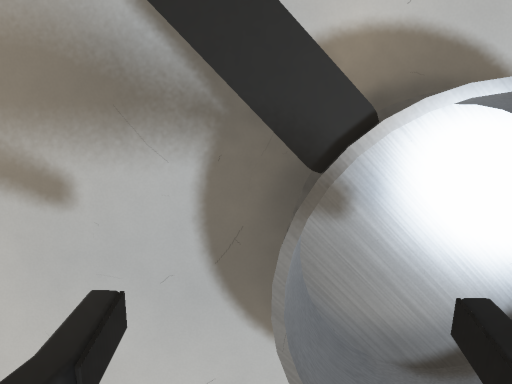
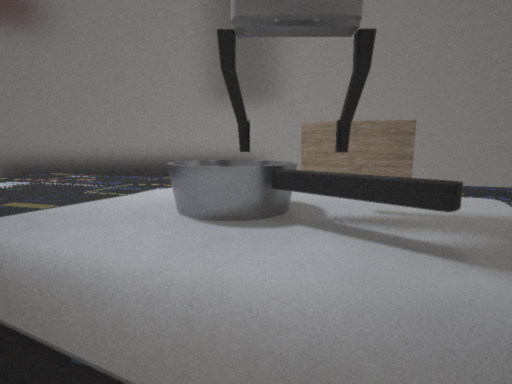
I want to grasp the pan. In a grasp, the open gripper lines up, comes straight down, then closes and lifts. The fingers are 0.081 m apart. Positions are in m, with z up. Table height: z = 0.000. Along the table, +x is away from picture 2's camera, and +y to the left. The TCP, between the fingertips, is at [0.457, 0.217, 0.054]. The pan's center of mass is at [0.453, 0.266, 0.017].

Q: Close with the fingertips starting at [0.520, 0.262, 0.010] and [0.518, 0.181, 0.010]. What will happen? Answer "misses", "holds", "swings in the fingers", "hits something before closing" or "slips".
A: hits something before closing
